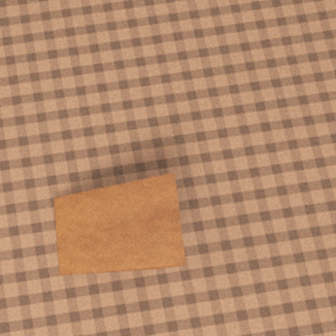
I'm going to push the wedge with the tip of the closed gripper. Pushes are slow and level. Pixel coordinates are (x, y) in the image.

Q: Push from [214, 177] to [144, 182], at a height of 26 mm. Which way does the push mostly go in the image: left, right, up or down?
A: left

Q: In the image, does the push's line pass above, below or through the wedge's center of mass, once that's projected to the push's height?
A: Above it

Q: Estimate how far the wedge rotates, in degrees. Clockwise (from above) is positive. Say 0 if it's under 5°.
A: -32
